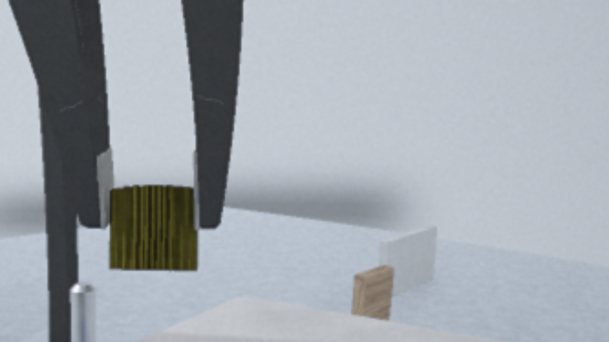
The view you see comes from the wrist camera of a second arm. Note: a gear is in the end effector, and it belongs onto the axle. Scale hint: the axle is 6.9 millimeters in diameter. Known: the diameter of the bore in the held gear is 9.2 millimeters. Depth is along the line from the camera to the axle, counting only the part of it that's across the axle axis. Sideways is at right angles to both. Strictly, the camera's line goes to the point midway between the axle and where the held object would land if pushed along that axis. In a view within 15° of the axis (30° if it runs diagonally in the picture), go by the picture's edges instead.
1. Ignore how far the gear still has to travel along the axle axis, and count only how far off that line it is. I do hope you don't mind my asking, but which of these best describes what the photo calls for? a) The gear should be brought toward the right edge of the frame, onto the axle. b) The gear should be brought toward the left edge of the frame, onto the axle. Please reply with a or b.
b
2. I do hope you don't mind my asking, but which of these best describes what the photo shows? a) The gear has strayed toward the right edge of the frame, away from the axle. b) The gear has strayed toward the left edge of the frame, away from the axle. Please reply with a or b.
a
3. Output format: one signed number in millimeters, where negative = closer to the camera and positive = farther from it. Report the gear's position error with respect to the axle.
-7.4
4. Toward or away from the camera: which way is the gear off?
Toward the camera
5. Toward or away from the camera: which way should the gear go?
Away from the camera
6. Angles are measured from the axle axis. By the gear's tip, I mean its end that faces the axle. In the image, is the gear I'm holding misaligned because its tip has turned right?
No
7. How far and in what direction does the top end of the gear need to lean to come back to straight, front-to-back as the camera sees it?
14° toward the camera
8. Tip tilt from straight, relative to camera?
14° toward the camera.
